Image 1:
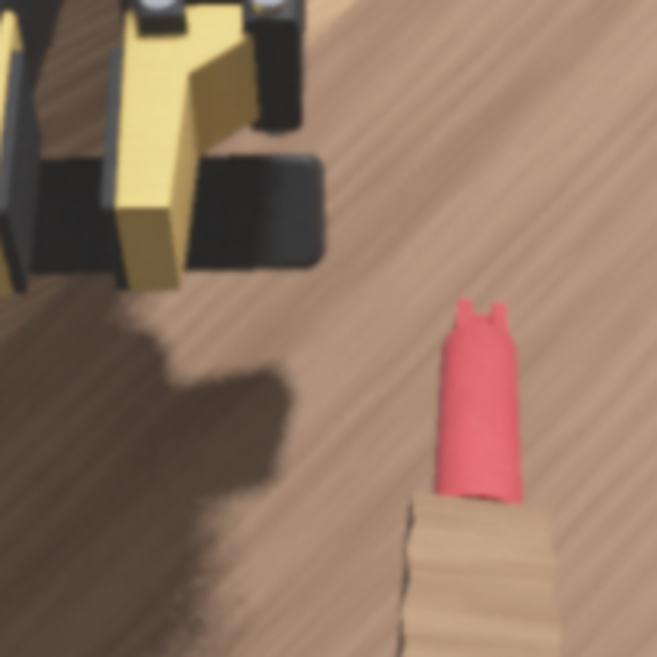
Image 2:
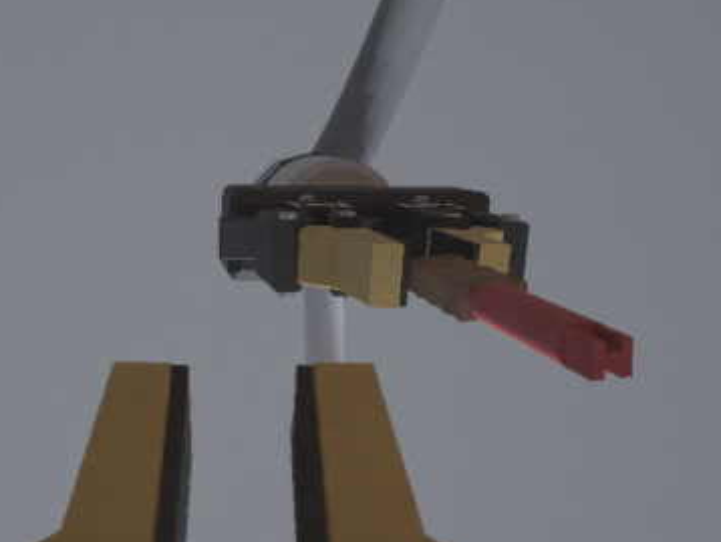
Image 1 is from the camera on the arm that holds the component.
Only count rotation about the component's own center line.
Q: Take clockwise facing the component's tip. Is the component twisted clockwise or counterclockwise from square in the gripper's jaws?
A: counterclockwise

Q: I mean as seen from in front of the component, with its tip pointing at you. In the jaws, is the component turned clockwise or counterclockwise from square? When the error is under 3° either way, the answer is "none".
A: counterclockwise
